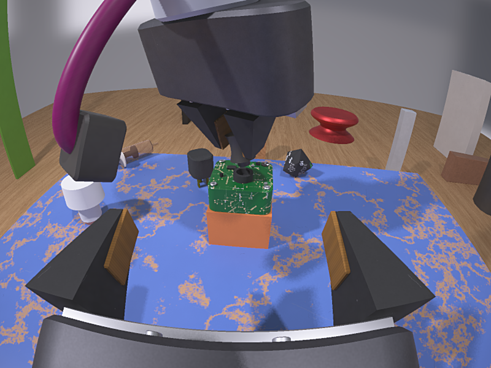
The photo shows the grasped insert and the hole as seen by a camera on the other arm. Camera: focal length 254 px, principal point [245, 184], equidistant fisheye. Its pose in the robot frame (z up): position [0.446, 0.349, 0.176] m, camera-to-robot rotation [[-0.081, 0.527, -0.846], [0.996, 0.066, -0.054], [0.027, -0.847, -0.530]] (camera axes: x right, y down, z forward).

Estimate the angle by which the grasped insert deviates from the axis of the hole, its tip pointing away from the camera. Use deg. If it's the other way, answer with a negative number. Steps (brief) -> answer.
If it were straight, the grasped insert would be seen about 62° from end-on
It's seen about 70° from end-on
Its tail end leans 70 - 62 = 8° further from the camera, so its tip points nearer to the camera
Answer: -8
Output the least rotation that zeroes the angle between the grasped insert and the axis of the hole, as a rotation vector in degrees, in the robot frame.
[-13, 7, 0]
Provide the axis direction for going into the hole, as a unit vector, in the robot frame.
[0.00, 0.00, -1.00]
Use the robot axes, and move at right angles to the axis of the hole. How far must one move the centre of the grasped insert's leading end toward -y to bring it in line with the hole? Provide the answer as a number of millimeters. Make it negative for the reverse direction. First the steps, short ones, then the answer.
Move to the right ≈ -0.8 mm, along [-0.07, 1.00, 0.00]
Move further from the camera ≈ 4.9 mm, along [-1.00, -0.07, 0.00]
y: -0.8 × 1.0 + 4.9 × -0.07 = -1.1 mm
Answer: +1.1
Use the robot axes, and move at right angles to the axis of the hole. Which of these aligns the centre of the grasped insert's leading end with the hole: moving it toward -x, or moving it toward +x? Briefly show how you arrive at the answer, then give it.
Move to the right ≈ -0.8 mm, along [-0.07, 1.00, 0.00]
Move further from the camera ≈ 4.9 mm, along [-1.00, -0.07, 0.00]
x: -0.8 × -0.07 + 4.9 × -1.0 = -4.8 mm
Answer: -x
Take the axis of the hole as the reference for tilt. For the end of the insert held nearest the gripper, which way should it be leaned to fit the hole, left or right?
right
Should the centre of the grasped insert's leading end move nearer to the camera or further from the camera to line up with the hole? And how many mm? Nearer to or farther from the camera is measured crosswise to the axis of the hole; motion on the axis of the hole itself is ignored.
4.9 mm further
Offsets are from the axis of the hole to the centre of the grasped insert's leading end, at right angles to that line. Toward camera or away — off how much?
4.9 mm toward the camera.
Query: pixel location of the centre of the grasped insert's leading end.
[244, 164]
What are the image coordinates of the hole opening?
[243, 171]
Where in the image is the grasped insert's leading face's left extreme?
[238, 165]
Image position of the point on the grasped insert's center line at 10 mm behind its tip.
[242, 153]
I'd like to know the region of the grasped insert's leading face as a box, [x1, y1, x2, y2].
[238, 162, 250, 167]
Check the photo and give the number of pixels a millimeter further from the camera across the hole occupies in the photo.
0.6
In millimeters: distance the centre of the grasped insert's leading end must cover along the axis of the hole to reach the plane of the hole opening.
9.6 mm
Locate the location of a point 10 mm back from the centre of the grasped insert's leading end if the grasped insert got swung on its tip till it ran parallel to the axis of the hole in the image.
[244, 154]
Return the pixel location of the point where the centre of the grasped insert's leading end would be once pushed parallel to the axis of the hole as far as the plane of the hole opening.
[244, 174]
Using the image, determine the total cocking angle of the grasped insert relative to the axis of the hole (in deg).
14
